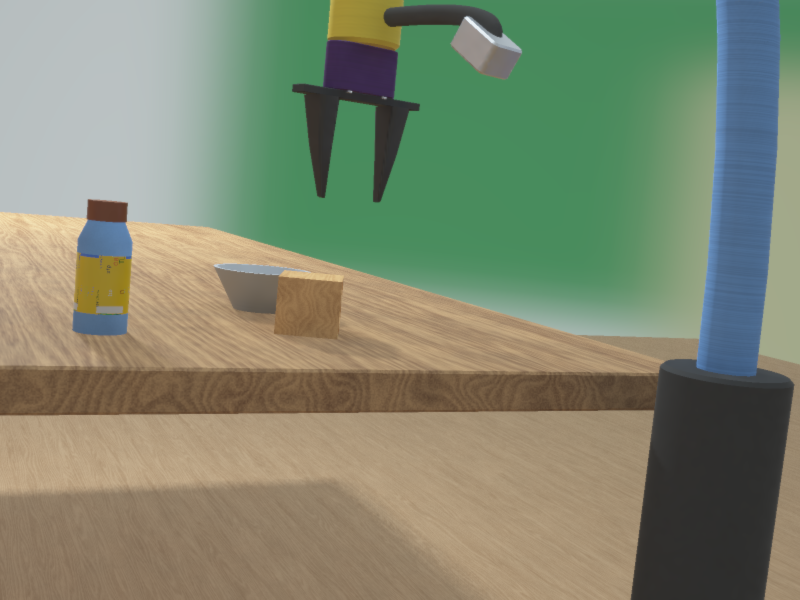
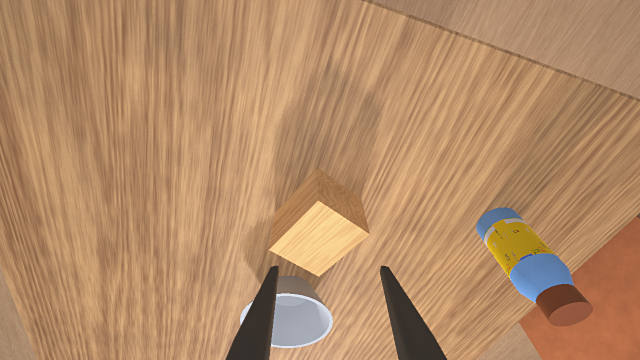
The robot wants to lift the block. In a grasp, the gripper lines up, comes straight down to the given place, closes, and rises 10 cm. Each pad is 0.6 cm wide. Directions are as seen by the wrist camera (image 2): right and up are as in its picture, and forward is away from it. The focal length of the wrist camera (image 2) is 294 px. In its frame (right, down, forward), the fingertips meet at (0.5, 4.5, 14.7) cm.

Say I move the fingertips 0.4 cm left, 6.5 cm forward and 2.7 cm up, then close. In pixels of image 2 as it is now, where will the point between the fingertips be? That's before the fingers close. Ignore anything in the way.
(321, 204)

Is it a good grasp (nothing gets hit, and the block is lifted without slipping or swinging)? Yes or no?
No
